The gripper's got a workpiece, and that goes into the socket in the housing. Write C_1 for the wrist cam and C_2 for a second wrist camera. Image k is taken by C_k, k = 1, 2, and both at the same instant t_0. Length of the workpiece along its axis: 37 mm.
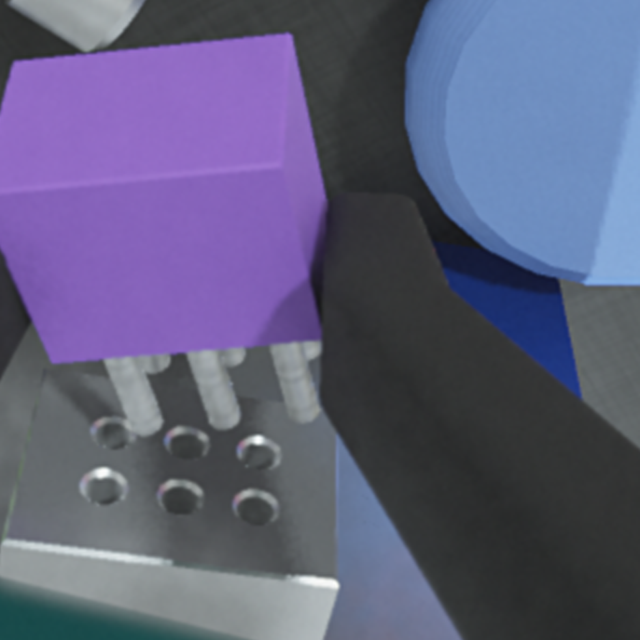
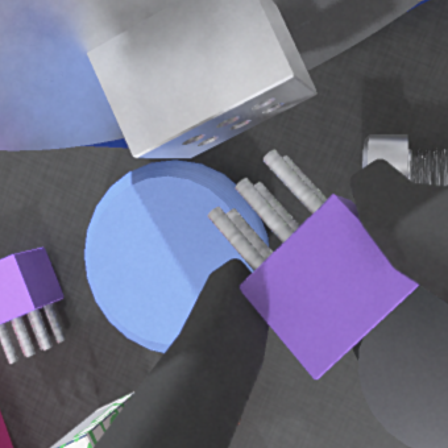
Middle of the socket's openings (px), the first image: (184, 469)
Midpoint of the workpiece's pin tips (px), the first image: (227, 385)
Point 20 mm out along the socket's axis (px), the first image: (211, 329)
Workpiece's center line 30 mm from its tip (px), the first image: (159, 171)
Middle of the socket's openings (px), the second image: (234, 123)
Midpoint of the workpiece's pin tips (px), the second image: (248, 185)
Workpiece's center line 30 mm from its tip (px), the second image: (347, 296)
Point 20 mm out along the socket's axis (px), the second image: (274, 211)
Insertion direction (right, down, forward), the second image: [-0.42, -0.91, 0.04]
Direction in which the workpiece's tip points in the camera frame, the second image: [-0.66, -0.71, 0.25]
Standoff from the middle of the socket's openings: 12.9 mm
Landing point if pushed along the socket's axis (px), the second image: (222, 129)
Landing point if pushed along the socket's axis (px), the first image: (209, 472)

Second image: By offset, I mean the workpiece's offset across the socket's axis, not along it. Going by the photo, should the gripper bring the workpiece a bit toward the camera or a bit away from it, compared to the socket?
A bit toward the camera, 0.8 mm.

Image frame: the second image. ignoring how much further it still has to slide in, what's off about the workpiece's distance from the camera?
it's too far

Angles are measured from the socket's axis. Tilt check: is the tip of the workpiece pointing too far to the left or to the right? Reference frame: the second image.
left

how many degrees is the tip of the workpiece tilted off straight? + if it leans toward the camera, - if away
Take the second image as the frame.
-14.3°

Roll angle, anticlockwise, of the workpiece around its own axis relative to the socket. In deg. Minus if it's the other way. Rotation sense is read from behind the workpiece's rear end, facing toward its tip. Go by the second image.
-0.7
